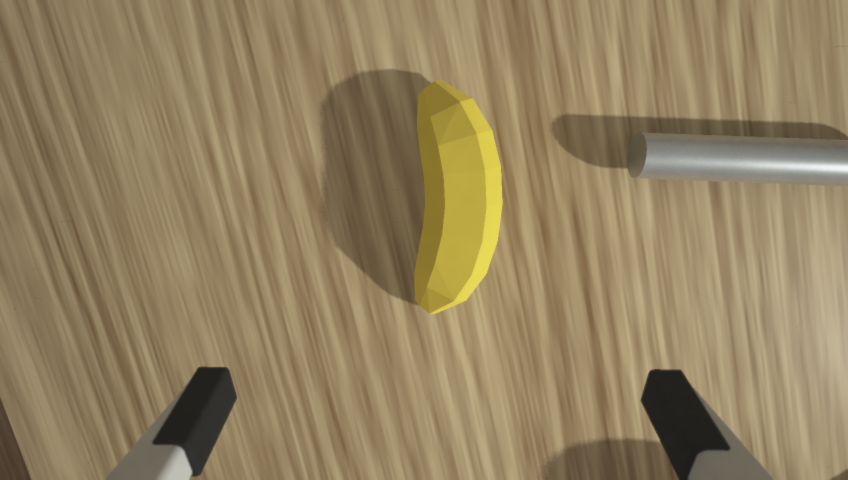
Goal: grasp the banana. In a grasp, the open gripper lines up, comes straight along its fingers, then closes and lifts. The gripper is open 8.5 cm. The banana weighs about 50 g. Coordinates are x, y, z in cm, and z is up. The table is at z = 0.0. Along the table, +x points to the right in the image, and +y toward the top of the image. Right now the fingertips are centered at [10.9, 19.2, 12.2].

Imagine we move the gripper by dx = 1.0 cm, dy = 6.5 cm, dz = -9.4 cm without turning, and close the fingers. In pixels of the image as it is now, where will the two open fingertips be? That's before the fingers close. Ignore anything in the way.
[351, 113] and [573, 111]

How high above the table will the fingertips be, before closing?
2.8 cm

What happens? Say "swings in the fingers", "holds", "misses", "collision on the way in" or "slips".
misses

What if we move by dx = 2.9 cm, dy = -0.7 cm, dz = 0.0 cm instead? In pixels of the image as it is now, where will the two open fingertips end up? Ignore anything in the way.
[371, 415] and [782, 418]

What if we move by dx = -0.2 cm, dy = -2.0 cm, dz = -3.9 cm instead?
[287, 387] and [574, 388]

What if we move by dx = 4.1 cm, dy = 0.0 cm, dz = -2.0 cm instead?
[429, 347] and [774, 349]

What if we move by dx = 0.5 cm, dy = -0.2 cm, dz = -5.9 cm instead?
[325, 307] and [580, 308]

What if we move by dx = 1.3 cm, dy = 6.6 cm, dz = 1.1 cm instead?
[258, 35] and [785, 28]

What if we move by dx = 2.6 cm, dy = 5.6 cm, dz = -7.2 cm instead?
[388, 132] and [639, 130]

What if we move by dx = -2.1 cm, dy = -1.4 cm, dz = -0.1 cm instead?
[145, 438] and [536, 442]
